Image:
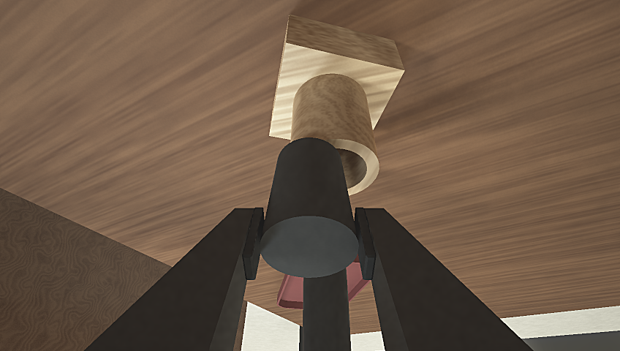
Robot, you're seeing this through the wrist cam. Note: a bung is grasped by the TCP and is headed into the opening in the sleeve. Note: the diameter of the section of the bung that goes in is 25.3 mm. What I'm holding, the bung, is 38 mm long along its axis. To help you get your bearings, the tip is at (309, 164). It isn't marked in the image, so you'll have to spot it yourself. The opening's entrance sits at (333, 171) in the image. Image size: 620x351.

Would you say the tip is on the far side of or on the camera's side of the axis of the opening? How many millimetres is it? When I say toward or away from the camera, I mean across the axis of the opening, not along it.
7.2 mm to the camera's side

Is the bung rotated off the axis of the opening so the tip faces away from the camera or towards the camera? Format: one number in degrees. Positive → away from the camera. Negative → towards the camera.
11.2

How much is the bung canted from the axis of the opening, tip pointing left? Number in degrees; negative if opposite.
0.9
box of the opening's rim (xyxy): [300, 148, 367, 191]
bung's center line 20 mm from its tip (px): (309, 203)
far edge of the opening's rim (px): (333, 191)
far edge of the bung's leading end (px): (310, 188)
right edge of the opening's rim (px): (366, 170)
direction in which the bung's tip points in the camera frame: [0.00, -0.63, 0.78]
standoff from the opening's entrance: 2.5 mm
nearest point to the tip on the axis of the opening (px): (333, 176)
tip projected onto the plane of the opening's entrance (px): (309, 160)
